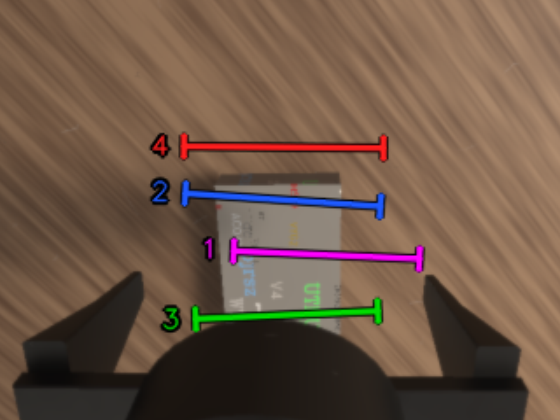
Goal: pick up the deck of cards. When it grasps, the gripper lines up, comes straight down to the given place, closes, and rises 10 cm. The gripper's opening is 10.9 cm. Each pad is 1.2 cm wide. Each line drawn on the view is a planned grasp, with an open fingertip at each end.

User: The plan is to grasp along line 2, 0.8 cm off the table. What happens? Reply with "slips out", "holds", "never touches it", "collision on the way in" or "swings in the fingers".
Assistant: holds
